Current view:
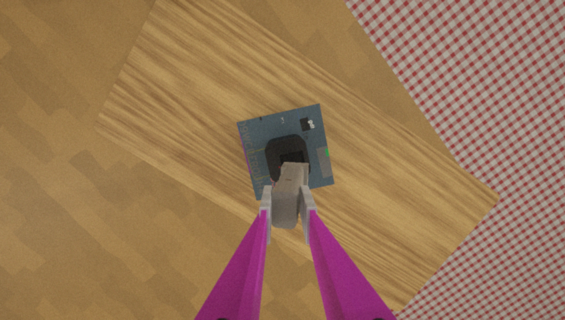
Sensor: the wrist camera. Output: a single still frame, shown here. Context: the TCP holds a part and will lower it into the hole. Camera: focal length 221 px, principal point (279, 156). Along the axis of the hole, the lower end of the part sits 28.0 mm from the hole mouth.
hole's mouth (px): (293, 164)
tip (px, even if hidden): (296, 173)
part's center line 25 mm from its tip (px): (293, 182)
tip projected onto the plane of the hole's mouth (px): (294, 167)
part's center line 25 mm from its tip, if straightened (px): (298, 181)

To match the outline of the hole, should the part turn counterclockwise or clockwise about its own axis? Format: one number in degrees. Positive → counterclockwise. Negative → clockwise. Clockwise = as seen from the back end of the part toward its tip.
13.4

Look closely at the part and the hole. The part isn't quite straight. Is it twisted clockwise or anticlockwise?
clockwise

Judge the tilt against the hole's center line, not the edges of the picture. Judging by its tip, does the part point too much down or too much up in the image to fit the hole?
up

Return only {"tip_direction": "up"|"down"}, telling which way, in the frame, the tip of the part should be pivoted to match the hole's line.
{"tip_direction": "down"}

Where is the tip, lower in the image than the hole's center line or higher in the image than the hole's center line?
lower

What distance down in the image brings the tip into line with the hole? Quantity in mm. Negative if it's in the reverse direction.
-4.0

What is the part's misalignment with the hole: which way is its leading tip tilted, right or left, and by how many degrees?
Right, 9.9 degrees
